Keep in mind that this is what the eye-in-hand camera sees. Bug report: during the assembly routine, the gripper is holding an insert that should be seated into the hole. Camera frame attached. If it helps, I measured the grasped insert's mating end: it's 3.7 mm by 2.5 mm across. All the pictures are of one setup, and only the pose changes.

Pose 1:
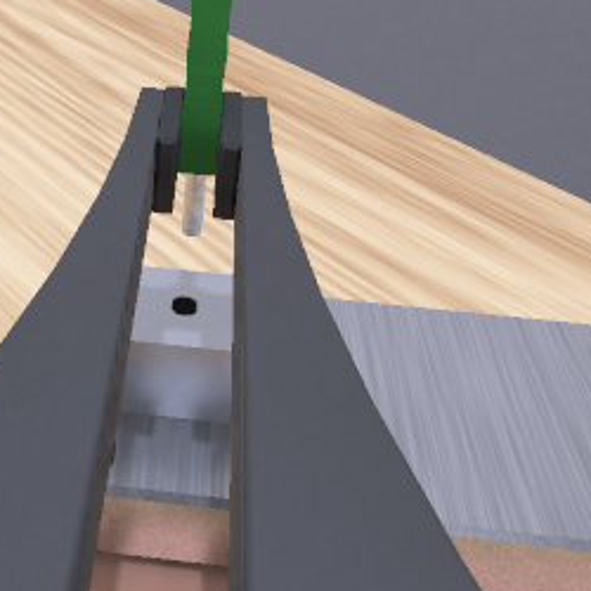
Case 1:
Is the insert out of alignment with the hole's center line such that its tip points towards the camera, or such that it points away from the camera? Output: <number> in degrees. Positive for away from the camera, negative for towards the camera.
0
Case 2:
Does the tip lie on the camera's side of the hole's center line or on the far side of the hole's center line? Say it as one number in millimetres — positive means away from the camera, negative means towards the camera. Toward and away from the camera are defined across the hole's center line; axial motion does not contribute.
0.0
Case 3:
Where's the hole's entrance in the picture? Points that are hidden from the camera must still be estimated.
[184, 305]

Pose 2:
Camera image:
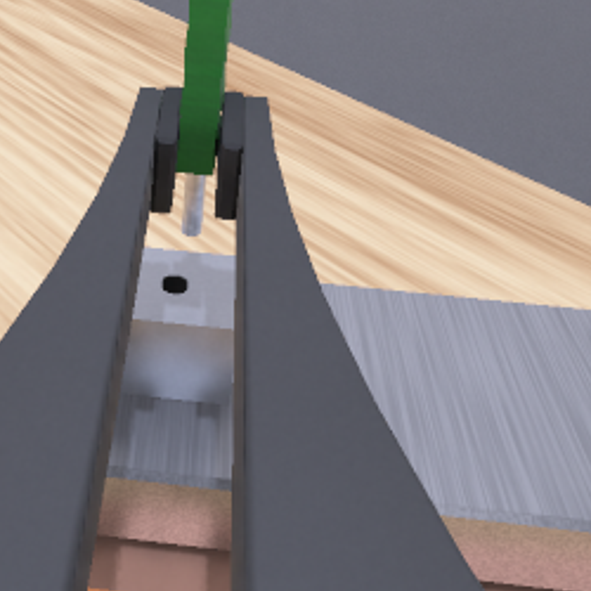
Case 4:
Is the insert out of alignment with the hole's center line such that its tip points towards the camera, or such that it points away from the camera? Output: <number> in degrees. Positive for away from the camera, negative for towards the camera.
+1
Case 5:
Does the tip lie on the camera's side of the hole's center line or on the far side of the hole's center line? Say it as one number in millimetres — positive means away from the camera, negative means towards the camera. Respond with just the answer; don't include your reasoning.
+1.3
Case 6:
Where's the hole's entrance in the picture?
[175, 284]

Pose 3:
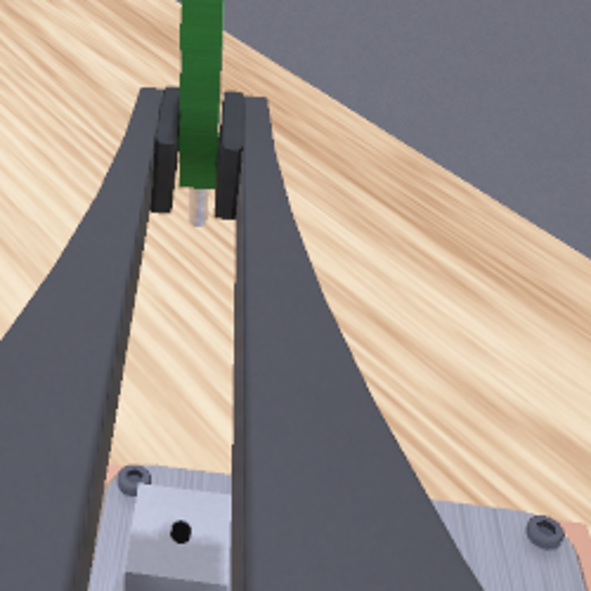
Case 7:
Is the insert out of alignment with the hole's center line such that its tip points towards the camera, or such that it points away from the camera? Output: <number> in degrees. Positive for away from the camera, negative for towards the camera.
+11
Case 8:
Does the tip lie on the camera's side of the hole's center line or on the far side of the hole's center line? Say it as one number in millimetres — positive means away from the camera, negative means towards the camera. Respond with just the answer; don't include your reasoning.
-1.7
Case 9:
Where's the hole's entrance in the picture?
[180, 531]

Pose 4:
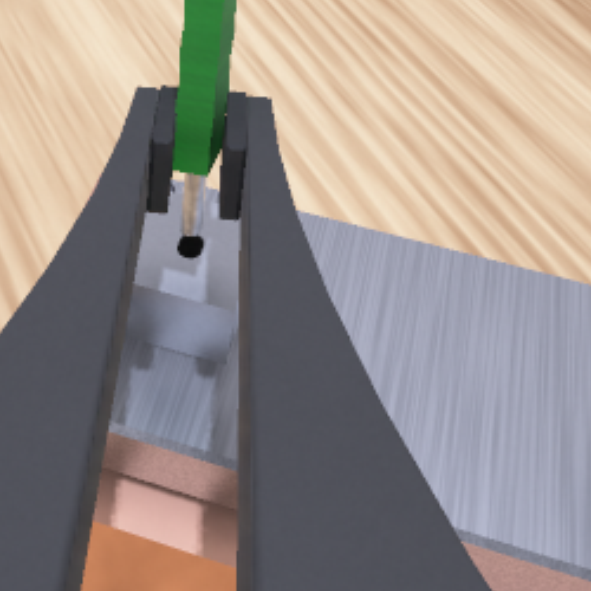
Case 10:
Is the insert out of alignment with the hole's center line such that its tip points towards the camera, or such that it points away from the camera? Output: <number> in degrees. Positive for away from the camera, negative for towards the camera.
-17
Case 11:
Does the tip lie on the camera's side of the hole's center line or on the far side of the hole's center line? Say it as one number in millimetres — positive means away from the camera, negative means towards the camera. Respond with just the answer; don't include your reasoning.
-2.9
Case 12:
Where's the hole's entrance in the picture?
[190, 245]

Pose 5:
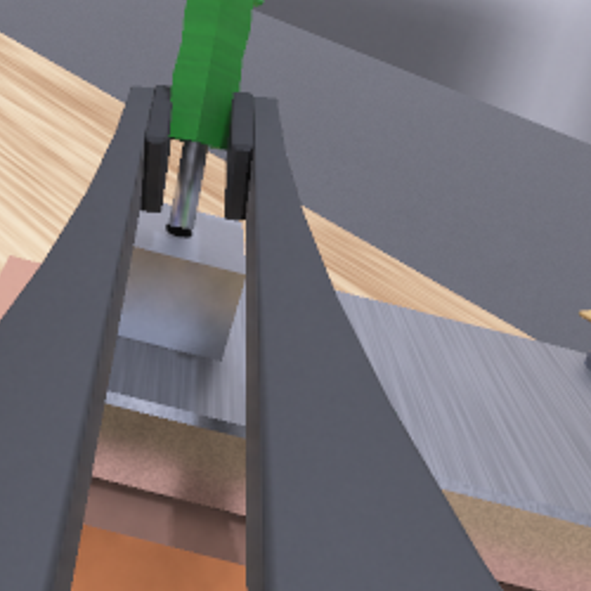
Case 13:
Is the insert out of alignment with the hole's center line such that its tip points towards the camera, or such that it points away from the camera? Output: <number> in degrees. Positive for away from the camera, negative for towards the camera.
-19
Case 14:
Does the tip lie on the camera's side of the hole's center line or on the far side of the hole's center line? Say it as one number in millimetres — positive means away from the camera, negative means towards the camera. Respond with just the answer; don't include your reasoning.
-1.2
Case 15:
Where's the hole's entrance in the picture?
[179, 230]

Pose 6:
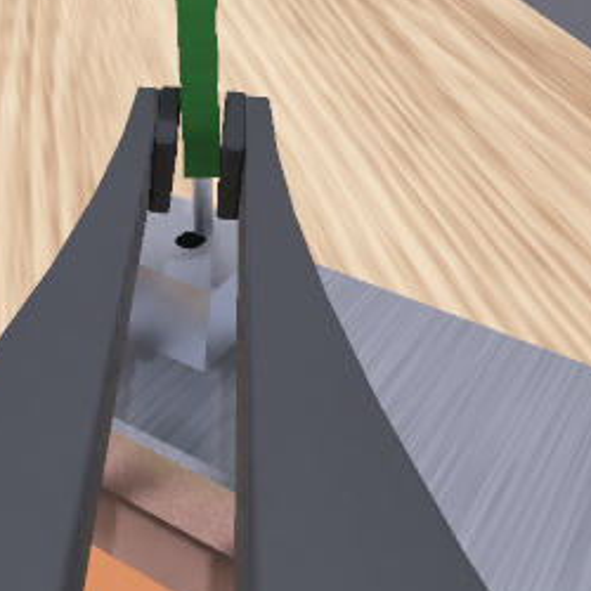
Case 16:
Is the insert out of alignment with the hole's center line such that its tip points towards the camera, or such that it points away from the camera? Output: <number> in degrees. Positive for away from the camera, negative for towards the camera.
+4
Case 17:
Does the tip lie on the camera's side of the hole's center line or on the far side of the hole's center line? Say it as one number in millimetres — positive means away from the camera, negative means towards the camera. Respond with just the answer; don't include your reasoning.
+2.6
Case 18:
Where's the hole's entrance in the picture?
[190, 239]

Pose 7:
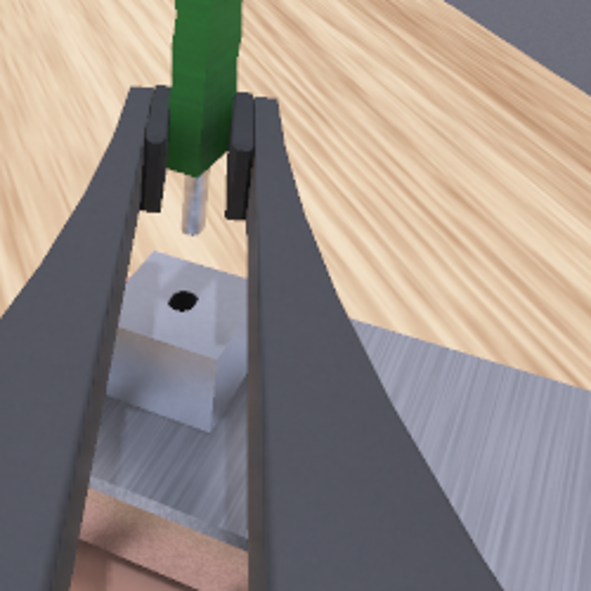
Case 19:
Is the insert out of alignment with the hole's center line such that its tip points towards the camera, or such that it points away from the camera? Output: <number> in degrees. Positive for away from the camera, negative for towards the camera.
0
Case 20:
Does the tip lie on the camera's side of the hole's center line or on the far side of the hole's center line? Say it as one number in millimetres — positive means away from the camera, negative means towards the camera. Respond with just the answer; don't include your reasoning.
+4.1
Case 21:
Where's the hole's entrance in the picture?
[183, 301]

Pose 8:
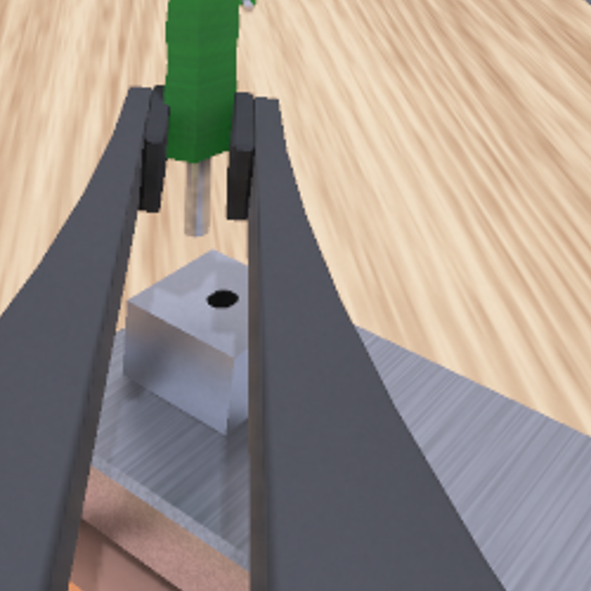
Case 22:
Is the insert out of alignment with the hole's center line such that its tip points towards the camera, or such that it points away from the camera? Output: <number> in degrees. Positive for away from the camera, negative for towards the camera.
-11
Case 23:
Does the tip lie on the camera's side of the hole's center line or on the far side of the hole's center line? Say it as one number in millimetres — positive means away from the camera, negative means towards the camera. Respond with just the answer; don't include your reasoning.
+2.6
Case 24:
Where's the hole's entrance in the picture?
[222, 299]
